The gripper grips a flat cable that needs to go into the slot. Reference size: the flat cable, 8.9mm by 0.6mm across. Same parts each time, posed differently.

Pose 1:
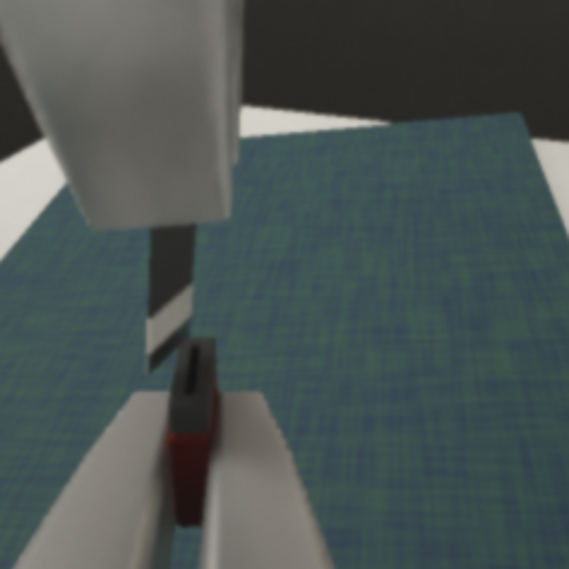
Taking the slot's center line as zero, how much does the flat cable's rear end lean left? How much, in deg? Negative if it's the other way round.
-5

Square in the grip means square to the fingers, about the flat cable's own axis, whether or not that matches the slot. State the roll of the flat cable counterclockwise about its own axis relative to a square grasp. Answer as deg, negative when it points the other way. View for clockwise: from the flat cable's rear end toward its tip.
-30

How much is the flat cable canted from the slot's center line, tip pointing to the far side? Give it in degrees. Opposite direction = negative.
+6
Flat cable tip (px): (168, 354)
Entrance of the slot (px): (193, 367)
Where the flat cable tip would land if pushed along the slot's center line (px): (169, 367)
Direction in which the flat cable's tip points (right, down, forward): [-0.11, 0.88, 0.46]

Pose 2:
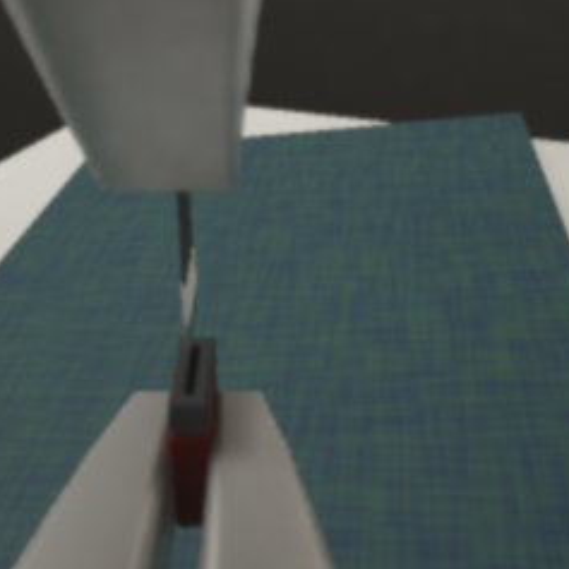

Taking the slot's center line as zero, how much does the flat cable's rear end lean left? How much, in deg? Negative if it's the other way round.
0

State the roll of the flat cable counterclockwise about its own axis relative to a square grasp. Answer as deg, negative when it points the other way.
0

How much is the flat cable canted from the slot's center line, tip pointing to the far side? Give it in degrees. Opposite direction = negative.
0
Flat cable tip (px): (191, 327)
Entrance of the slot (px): (193, 367)
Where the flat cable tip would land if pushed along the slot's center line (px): (193, 367)
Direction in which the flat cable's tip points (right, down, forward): [0.00, 0.92, 0.38]

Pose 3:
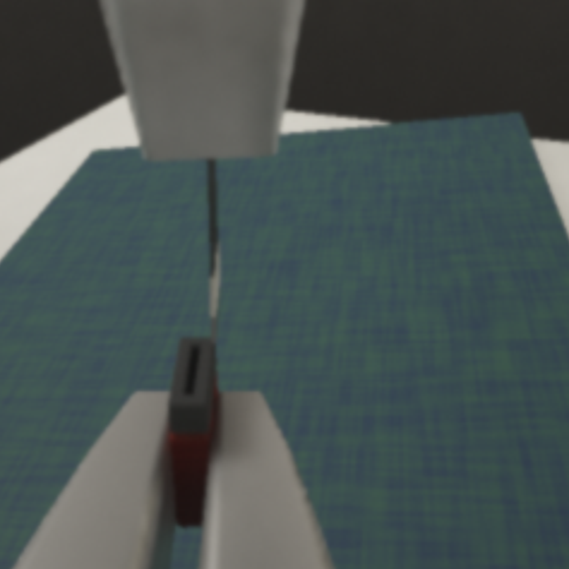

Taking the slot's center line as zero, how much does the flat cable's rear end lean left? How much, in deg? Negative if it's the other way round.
-1

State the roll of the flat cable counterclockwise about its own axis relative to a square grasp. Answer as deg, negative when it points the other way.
-4

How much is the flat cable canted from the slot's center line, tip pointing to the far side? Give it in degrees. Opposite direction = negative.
-3
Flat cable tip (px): (216, 321)
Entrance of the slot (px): (193, 367)
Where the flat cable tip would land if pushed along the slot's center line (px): (218, 365)
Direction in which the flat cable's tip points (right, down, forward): [0.00, 0.94, 0.33]

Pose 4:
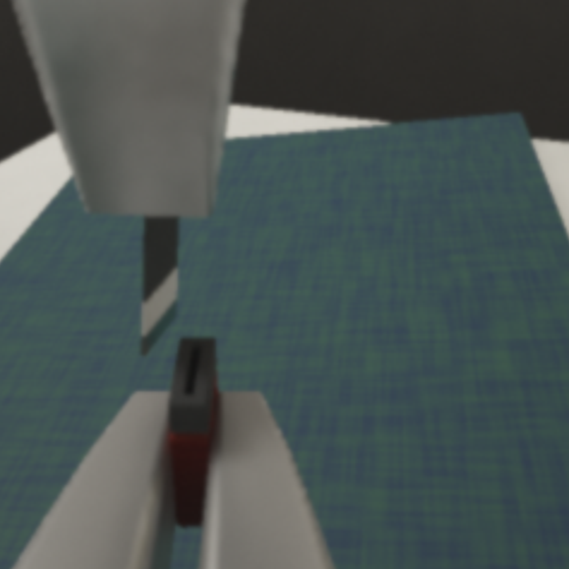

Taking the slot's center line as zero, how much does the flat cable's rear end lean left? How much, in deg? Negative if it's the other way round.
-5

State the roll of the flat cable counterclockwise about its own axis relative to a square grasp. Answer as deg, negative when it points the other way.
-22

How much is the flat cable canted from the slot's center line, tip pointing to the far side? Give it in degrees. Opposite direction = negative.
+6
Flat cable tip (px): (158, 335)
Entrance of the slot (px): (193, 367)
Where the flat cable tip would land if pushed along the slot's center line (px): (159, 337)
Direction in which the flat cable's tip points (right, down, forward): [-0.10, 0.88, 0.46]

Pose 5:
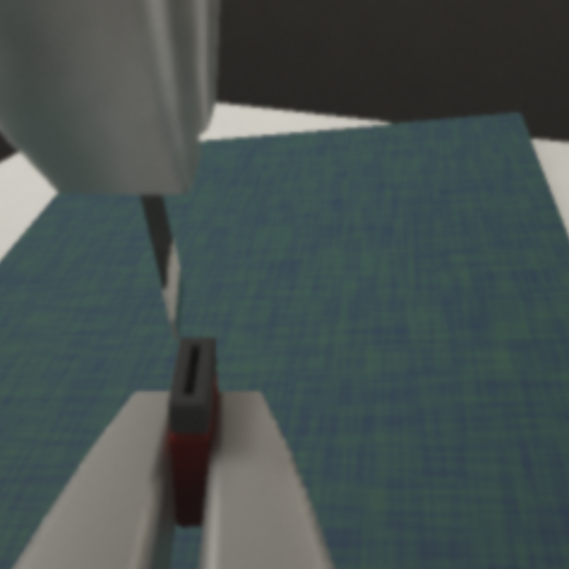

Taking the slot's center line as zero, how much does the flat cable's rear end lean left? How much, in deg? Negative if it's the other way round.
+6

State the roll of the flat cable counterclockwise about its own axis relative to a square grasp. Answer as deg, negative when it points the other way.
+7

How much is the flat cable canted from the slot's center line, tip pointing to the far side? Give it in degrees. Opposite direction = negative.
+13
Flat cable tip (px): (179, 312)
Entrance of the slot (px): (193, 367)
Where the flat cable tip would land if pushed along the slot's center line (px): (182, 363)
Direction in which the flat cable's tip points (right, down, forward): [0.07, 0.81, 0.58]

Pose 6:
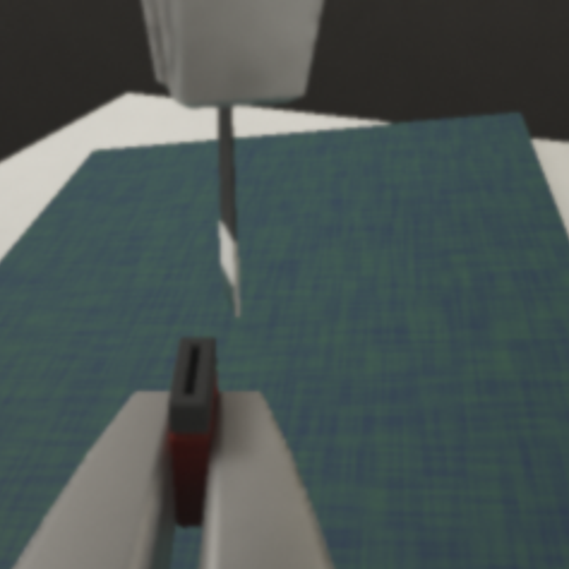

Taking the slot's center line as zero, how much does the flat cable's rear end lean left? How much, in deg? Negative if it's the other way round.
0

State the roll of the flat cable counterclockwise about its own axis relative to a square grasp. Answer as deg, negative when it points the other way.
0

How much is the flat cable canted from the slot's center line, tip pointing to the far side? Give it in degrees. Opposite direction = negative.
-12
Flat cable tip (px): (230, 301)
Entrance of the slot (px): (193, 367)
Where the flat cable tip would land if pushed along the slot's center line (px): (232, 367)
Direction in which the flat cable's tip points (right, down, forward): [0.02, 0.98, 0.18]
